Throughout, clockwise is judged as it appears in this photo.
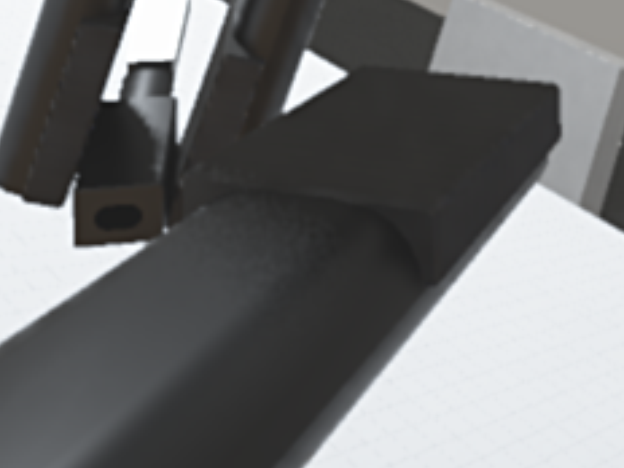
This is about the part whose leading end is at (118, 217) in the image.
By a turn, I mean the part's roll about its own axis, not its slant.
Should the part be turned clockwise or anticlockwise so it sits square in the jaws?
clockwise

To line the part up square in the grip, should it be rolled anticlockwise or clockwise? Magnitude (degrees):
clockwise, 17°
